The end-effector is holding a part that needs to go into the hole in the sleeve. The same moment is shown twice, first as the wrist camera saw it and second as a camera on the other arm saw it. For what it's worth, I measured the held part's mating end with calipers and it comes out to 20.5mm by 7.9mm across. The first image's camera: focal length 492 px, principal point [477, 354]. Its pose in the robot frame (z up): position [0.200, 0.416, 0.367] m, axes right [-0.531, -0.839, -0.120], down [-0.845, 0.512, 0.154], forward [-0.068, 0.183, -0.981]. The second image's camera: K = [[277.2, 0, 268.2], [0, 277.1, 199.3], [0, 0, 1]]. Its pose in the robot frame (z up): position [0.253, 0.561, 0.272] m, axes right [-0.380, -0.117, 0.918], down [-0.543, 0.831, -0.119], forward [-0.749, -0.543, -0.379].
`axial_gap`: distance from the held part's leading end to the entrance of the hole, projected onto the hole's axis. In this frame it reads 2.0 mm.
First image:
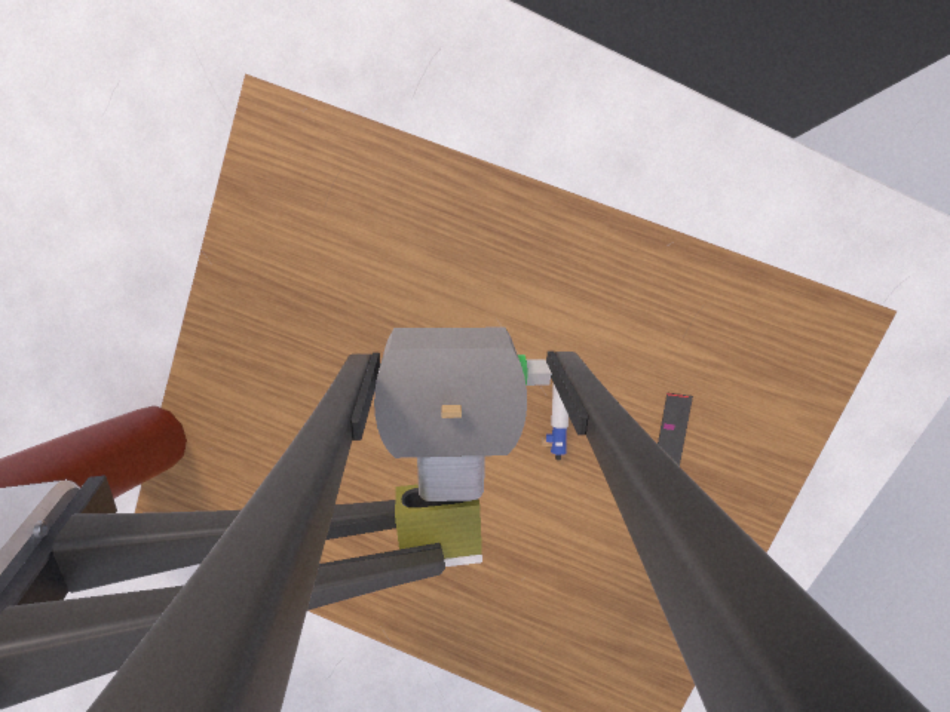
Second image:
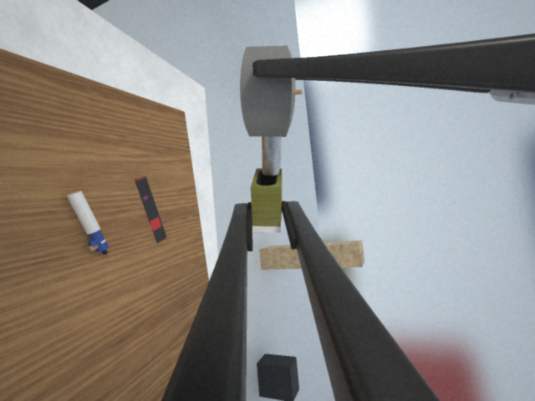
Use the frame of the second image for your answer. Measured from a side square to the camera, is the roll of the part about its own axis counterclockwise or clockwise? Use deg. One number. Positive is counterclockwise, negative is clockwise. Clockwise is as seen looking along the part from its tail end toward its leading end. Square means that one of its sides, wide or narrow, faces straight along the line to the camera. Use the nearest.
-7
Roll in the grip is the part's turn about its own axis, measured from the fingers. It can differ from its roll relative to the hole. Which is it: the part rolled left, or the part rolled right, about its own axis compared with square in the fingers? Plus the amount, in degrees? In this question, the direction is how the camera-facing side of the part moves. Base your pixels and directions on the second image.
0°
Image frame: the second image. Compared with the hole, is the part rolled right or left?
Left
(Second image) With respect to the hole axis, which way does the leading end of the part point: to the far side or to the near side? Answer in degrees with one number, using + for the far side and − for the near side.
-3
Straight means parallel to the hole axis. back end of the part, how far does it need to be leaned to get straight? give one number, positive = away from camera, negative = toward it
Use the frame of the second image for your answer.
-3°
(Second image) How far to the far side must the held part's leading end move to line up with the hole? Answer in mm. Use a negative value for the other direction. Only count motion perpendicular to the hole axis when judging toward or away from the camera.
-4
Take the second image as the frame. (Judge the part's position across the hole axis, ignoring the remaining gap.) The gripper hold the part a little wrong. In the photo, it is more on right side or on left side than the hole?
Right side
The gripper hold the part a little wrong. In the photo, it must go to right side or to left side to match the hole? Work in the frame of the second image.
Left side
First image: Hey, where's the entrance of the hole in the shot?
[436, 495]
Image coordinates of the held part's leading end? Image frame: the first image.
[451, 492]
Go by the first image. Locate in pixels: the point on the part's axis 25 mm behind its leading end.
[451, 424]
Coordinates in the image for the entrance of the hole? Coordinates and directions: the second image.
[267, 176]
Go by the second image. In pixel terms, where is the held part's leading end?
[272, 169]
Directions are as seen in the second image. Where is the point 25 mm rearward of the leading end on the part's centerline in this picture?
[271, 117]
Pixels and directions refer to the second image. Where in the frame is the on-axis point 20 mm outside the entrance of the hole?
[266, 135]
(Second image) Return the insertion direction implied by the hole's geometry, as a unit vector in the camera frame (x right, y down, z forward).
[0.02, 0.90, 0.43]
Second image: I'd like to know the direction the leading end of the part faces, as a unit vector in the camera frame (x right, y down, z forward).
[0.01, 0.92, 0.38]
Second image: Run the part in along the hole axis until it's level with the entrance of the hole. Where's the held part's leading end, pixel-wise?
[272, 173]
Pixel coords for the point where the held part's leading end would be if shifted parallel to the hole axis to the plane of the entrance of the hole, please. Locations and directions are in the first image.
[451, 498]
